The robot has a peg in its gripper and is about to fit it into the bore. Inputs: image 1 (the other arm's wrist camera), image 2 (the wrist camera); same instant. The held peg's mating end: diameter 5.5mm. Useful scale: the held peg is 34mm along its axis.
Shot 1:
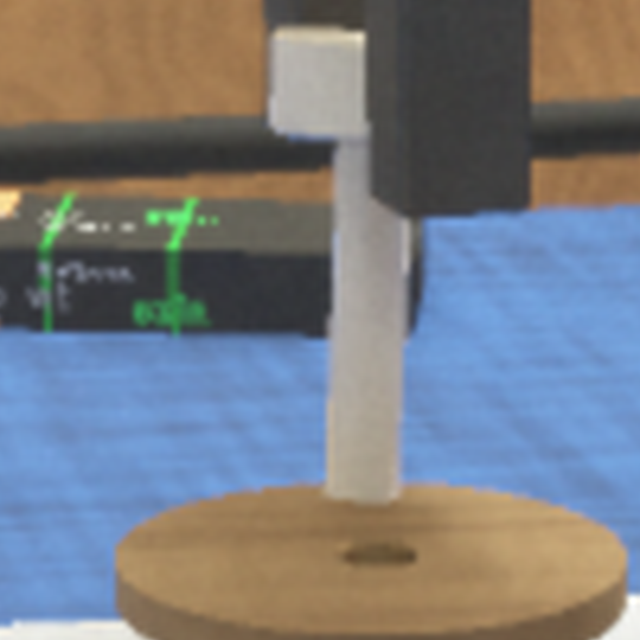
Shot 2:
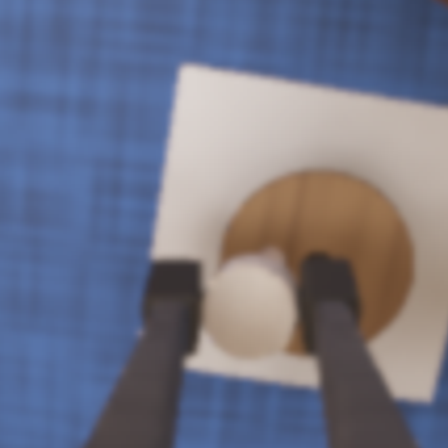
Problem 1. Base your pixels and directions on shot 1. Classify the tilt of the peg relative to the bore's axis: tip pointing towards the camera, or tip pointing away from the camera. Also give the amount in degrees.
8° towards
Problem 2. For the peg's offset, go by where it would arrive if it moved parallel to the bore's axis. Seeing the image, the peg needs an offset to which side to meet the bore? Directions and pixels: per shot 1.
The right
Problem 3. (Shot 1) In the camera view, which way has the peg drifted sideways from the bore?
To the left
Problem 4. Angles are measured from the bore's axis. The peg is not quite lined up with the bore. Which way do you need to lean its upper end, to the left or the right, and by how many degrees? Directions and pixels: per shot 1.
To the left, 3°
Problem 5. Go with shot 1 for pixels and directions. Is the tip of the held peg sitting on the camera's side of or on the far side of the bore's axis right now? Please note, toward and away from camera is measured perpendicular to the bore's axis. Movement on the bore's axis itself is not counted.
Far side
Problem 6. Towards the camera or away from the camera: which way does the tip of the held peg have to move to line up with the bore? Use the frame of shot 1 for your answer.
Towards
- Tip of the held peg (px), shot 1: (361, 495)
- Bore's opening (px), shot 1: (378, 553)
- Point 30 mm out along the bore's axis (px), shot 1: (373, 146)
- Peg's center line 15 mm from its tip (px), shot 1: (369, 294)
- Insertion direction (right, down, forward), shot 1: [-0.05, 0.92, 0.39]
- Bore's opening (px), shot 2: (317, 266)
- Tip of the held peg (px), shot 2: (270, 261)
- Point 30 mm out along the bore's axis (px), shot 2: (328, 329)
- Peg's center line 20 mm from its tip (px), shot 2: (258, 290)
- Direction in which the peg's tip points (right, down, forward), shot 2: [0.12, -0.06, 0.99]
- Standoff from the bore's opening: 2 mm
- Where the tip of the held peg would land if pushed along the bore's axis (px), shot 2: (270, 258)
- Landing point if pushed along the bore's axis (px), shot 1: (361, 517)
